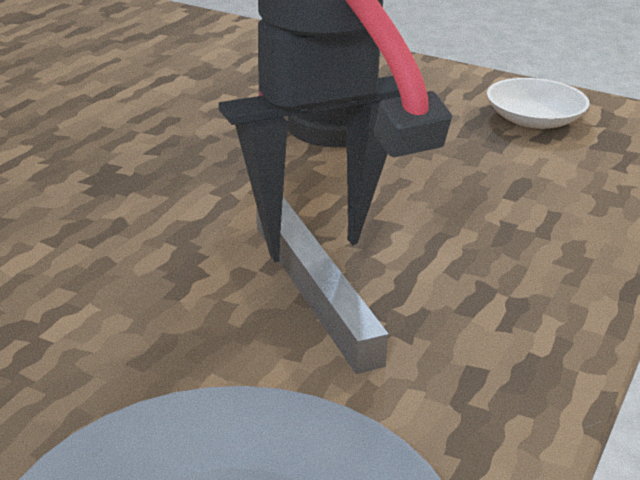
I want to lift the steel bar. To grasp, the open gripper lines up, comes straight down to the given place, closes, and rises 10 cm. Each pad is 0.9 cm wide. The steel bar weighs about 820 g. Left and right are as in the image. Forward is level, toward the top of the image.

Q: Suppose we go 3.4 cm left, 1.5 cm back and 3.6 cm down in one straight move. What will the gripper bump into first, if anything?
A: The steel bar
